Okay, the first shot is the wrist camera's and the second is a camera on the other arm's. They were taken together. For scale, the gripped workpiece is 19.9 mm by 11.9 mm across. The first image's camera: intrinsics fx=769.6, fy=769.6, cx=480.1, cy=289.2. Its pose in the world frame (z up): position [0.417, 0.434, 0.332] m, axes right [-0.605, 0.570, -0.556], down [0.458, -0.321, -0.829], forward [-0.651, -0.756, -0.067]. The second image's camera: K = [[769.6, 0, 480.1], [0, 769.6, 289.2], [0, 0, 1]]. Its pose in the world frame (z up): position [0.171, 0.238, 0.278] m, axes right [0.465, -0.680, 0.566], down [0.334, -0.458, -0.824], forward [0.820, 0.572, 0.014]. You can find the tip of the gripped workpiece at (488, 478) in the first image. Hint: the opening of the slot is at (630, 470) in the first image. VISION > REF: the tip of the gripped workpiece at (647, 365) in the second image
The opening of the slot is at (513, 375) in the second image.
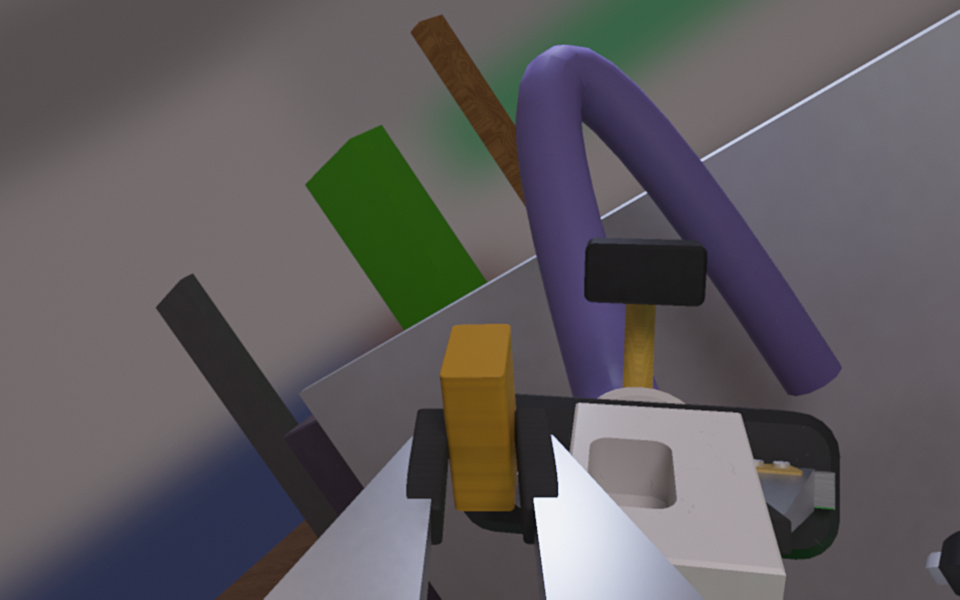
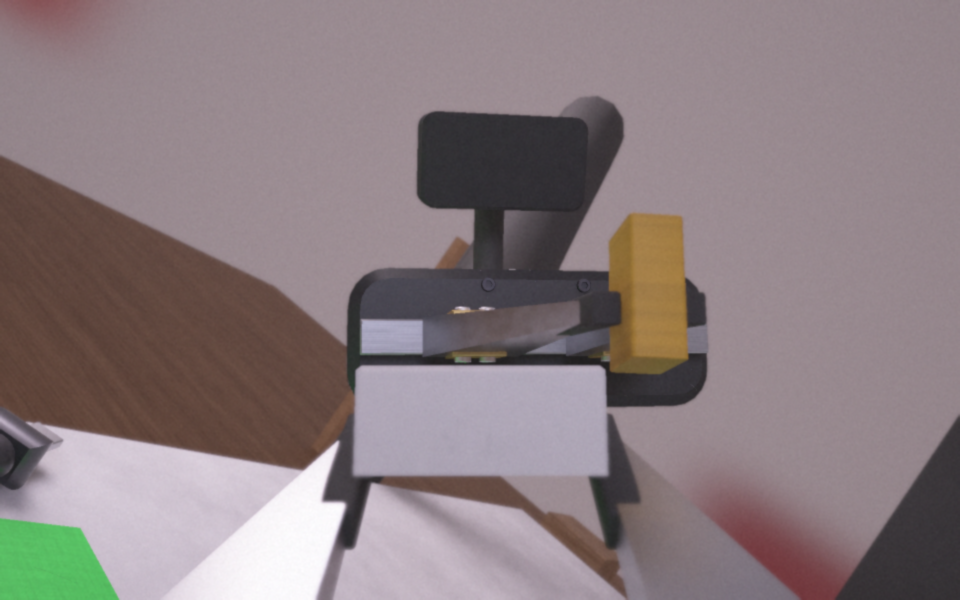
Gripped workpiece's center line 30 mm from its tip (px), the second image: (643, 234)
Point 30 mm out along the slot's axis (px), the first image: (636, 343)
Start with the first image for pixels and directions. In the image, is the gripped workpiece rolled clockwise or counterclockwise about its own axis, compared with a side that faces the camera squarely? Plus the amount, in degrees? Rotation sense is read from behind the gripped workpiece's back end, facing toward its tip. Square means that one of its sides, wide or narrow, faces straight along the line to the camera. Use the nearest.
Clockwise, 8°
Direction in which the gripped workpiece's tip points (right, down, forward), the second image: [-0.03, 0.96, -0.27]
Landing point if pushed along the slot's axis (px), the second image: (647, 378)
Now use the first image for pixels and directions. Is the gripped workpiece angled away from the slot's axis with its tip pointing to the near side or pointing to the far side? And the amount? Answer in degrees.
Far side, 6°
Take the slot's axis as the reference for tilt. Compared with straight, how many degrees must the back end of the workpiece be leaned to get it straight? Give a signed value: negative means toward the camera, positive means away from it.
+6°
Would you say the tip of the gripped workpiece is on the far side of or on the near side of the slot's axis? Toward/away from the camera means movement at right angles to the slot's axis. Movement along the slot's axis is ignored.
Near side
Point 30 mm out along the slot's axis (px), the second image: (512, 229)
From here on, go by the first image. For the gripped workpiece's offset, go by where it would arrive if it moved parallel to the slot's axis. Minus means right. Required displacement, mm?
-30.1 mm
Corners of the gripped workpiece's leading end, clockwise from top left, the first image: (465, 449), (519, 449), (514, 511), (454, 511)
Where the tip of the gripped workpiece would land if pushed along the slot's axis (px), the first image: (488, 489)
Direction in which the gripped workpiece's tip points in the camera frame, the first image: [0.07, 0.90, 0.43]
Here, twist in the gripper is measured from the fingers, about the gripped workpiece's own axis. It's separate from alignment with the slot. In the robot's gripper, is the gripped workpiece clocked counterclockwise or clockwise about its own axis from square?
Clockwise
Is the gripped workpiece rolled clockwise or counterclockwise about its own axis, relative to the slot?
Counterclockwise
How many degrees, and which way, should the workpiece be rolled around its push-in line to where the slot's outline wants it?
4° clockwise.
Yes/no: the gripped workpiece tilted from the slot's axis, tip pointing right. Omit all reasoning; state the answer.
Yes
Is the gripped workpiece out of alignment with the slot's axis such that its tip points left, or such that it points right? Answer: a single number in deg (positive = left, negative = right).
-2
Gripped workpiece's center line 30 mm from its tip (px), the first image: (477, 354)
